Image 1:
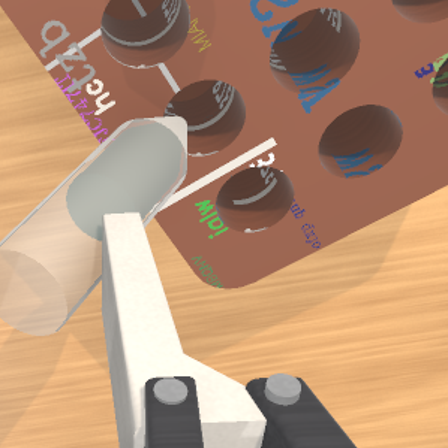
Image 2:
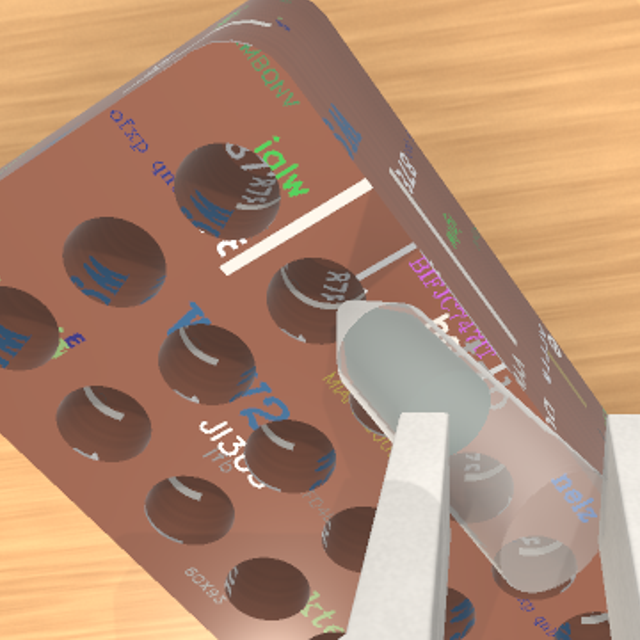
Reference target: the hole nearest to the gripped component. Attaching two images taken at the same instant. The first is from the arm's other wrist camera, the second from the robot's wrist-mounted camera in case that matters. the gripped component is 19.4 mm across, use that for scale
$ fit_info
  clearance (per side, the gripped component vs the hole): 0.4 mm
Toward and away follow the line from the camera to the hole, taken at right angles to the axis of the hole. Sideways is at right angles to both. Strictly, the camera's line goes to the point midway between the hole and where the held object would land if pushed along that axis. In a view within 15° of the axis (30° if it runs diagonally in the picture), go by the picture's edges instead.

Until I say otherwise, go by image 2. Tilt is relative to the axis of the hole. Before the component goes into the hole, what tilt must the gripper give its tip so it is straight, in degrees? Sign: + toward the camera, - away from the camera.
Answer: +12°

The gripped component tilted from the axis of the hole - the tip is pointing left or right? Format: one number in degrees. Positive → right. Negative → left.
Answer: -29

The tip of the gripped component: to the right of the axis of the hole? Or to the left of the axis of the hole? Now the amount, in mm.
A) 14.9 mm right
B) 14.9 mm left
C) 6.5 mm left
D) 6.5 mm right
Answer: D

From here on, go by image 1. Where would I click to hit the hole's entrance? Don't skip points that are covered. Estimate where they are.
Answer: (203, 119)

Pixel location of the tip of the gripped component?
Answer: (177, 125)

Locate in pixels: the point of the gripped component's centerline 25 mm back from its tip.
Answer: (133, 173)

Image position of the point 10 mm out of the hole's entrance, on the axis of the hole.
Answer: (211, 138)

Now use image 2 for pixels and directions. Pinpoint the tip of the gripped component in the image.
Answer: (348, 311)

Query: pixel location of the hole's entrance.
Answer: (316, 301)

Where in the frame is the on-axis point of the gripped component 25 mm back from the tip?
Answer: (404, 370)

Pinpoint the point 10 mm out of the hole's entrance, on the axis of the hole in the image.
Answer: (308, 328)

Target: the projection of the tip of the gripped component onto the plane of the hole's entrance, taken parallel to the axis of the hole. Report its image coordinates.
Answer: (350, 303)

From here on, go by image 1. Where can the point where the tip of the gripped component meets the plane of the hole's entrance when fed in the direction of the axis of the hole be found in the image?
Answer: (176, 119)

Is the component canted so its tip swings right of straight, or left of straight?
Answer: Right
